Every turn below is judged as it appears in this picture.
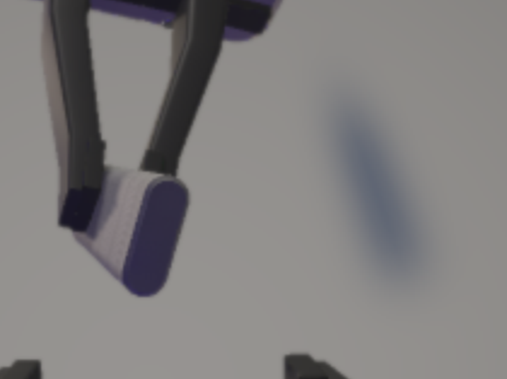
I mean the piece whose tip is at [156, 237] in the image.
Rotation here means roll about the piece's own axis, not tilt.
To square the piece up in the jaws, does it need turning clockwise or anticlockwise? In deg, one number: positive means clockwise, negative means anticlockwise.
-4.4
